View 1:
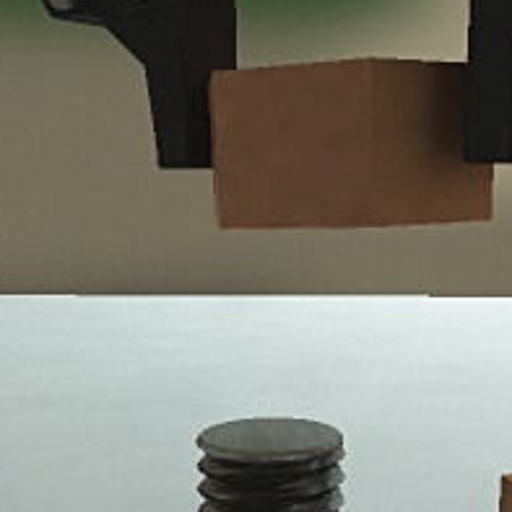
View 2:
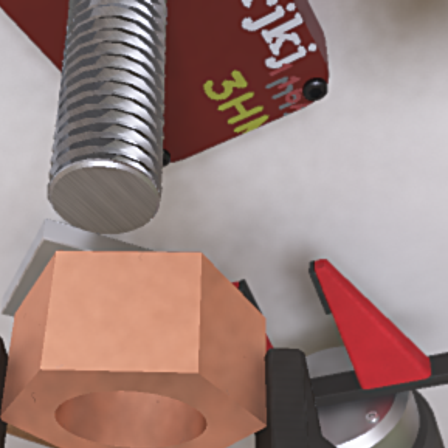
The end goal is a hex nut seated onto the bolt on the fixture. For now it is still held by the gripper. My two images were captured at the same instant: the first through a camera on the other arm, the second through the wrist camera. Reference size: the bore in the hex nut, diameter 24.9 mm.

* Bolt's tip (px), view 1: (270, 433)
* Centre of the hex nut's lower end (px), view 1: (345, 223)
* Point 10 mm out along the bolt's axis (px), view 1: (269, 370)
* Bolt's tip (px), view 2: (104, 202)
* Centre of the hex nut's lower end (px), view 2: (138, 314)
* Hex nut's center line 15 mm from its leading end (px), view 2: (133, 392)
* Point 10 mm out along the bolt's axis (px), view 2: (101, 242)
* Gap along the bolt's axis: 32 mm
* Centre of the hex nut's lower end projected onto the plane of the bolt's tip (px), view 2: (144, 174)
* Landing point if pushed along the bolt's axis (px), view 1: (343, 426)
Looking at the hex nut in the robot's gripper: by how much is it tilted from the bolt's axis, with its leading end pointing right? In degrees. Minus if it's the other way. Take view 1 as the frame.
1
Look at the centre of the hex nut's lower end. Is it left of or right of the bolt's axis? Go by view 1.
Right
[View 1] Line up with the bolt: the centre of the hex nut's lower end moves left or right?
Left
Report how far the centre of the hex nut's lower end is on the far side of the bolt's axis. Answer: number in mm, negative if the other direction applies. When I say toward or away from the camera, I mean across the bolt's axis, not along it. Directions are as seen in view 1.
4
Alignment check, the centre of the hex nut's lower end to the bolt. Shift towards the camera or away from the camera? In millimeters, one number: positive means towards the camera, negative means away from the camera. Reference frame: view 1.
4
